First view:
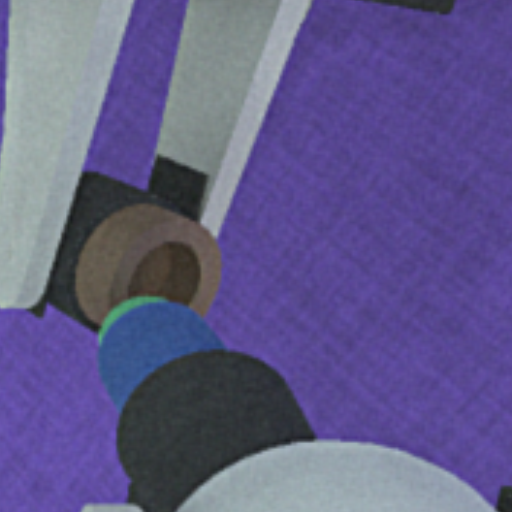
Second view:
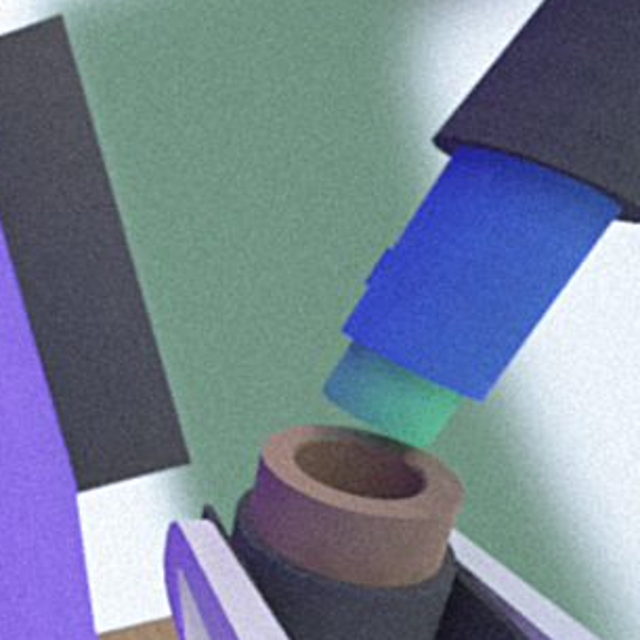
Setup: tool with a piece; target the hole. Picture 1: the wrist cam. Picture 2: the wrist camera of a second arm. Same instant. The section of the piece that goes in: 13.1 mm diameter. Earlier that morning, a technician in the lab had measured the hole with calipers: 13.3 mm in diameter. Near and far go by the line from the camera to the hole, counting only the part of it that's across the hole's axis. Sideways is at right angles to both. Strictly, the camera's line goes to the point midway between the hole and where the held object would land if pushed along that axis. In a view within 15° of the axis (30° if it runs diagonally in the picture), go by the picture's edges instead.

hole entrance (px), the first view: [166, 285]
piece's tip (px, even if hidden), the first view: [142, 335]
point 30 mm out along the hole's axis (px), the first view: [320, 363]
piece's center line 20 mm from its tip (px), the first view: [181, 394]
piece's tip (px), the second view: [371, 418]
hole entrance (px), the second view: [357, 466]
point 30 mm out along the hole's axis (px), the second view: [427, 196]
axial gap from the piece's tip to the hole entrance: 3 mm
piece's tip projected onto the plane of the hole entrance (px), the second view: [366, 437]
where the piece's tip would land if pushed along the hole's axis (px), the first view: [131, 329]

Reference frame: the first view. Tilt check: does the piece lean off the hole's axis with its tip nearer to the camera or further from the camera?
further

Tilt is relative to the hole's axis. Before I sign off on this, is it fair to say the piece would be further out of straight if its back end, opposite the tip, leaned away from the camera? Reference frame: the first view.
No

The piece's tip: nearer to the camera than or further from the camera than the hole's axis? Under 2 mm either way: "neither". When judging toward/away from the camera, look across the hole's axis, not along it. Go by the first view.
neither

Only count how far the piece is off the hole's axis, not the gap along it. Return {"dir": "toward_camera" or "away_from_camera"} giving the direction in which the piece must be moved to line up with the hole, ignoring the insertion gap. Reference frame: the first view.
{"dir": "away_from_camera"}

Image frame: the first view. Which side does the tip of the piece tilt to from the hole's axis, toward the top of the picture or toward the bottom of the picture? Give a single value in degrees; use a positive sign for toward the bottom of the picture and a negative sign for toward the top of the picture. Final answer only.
-10.9

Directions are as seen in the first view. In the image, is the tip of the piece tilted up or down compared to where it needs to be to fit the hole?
up

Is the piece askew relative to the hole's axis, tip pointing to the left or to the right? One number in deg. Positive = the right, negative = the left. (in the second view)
-17.6

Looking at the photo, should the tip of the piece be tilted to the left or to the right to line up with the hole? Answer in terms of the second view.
To the right.

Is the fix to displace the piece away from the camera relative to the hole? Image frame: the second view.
No

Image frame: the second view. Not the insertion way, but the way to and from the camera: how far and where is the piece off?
8 mm too far from the camera
